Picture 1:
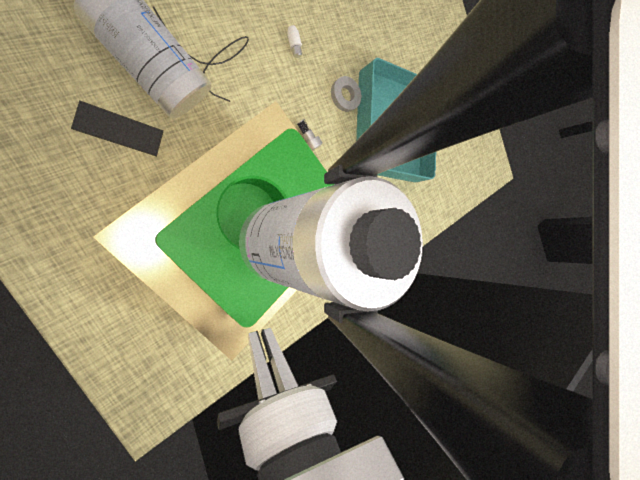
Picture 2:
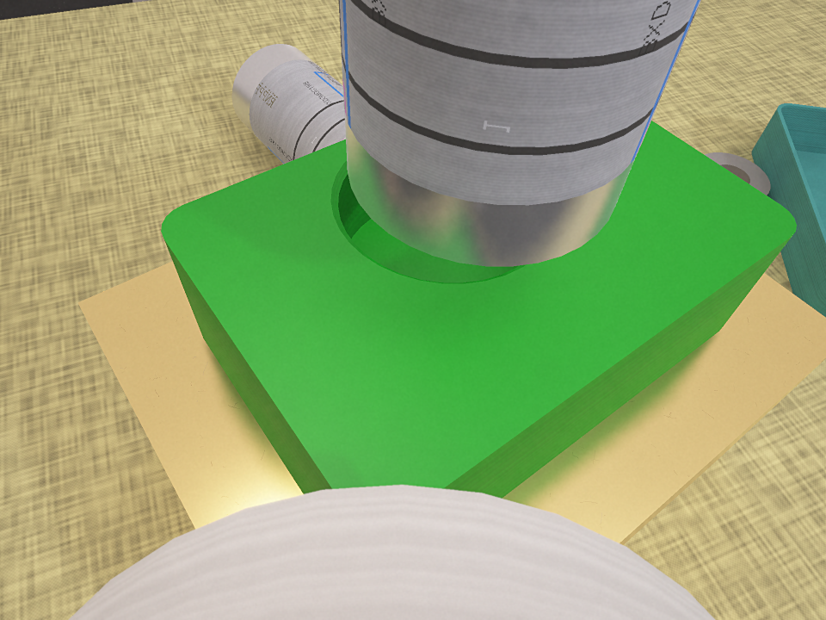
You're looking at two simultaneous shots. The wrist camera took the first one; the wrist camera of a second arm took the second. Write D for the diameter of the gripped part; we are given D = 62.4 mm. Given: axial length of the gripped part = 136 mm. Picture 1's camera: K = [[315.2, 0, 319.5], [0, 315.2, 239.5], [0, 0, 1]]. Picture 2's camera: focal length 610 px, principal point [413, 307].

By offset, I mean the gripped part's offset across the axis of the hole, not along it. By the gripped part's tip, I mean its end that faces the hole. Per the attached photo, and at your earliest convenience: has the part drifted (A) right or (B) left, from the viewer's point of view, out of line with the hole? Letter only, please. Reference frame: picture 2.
A
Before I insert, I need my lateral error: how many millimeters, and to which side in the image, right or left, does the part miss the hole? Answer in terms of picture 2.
8.5 mm, right
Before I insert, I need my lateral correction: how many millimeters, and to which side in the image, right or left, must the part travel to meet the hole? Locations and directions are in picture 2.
8.5 mm, left
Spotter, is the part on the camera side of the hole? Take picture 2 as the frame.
Yes
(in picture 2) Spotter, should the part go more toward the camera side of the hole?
No
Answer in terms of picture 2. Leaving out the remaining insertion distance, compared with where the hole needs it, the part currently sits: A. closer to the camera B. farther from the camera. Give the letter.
A
